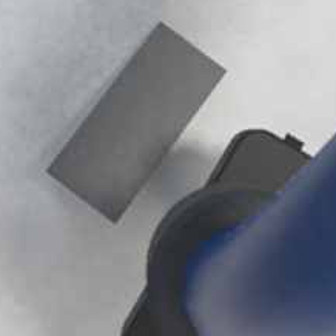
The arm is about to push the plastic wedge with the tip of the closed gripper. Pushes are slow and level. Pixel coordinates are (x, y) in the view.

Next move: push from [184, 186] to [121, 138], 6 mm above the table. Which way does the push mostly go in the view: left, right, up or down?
left

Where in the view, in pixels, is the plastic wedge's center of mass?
[123, 140]

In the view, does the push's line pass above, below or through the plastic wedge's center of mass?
Through it

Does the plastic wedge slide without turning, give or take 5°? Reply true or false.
true
